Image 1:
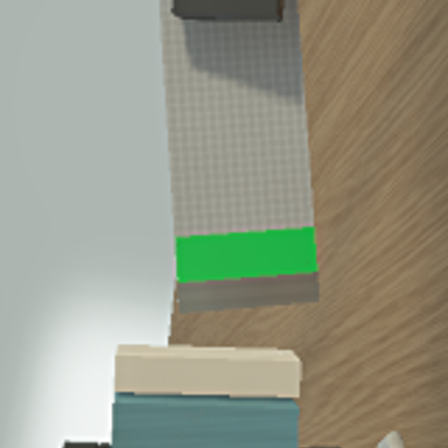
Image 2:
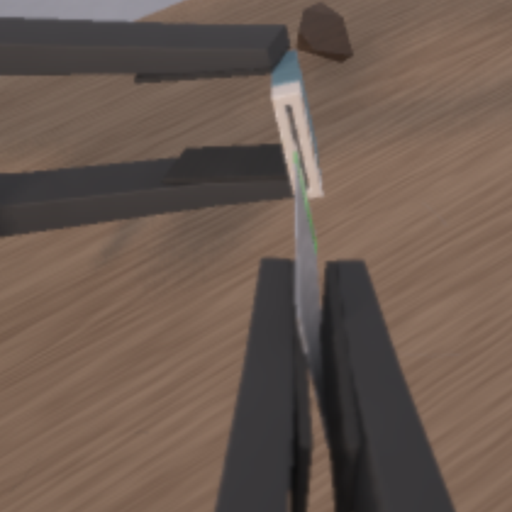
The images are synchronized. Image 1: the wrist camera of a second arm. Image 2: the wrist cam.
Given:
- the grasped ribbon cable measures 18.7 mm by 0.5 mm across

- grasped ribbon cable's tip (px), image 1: [249, 307]
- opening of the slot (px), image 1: [207, 350]
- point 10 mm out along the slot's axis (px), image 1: [210, 274]
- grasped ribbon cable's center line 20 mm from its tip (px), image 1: [239, 156]
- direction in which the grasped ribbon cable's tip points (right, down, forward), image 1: [0.07, 1.00, -0.05]
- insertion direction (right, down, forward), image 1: [-0.05, 1.00, -0.06]
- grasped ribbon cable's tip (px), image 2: [304, 187]
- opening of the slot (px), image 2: [298, 148]
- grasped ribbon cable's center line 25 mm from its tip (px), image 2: [307, 252]
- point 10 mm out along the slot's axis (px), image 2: [300, 174]
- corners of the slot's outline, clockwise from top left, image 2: [285, 106], [291, 104], [310, 189], [304, 191]
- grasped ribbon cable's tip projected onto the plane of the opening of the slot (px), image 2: [303, 172]
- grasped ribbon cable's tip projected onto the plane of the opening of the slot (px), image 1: [247, 352]

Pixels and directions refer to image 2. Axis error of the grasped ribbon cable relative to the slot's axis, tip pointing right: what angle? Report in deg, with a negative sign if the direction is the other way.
1

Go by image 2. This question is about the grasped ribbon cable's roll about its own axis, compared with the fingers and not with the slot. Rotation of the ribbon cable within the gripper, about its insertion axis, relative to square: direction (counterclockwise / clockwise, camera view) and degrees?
counterclockwise, 15°

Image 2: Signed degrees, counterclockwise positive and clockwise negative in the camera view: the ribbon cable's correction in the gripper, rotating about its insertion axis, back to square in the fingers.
-15°

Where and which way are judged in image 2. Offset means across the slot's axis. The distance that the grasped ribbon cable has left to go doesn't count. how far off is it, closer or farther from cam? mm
farther, 5 mm

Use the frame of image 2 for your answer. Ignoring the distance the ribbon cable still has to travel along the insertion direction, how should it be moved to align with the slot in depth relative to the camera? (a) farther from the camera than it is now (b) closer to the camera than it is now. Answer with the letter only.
b

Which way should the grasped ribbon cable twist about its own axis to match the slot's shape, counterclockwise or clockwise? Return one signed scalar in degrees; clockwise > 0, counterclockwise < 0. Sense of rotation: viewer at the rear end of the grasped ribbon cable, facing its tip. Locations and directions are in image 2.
0

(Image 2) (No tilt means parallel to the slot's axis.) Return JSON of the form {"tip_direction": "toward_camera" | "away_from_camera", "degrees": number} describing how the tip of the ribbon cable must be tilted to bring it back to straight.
{"tip_direction": "toward_camera", "degrees": 7}

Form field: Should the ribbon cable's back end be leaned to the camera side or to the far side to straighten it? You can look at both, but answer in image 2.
The back end should be leaned 7° to the far side.
